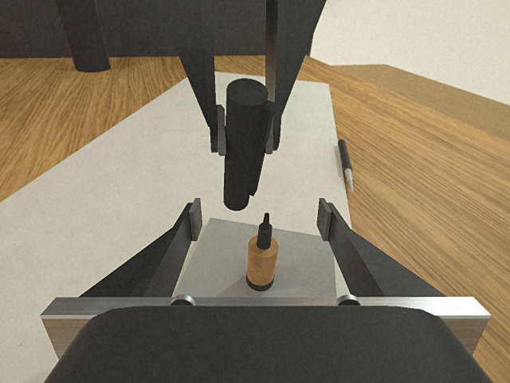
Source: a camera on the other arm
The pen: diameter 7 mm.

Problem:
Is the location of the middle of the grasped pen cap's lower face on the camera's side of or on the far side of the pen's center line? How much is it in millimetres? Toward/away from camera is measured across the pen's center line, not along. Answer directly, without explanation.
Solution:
1 mm to the far side
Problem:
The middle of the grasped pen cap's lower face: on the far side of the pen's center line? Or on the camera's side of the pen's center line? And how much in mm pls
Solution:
1 mm to the far side
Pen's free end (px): [266, 214]
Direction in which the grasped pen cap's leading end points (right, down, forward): [-0.11, 0.54, 0.84]
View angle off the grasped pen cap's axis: 30.8 degrees
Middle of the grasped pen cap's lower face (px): [236, 200]
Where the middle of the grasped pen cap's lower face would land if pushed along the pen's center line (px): [235, 211]
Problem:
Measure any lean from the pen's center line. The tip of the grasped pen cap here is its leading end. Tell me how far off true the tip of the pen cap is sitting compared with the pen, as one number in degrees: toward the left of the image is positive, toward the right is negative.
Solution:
4.1°
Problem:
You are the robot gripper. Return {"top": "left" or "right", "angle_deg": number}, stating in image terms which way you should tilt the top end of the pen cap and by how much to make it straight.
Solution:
{"top": "left", "angle_deg": 4.1}
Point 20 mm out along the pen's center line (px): [271, 176]
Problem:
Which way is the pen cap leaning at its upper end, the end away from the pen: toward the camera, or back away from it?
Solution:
Toward the camera
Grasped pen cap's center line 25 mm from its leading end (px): [239, 164]
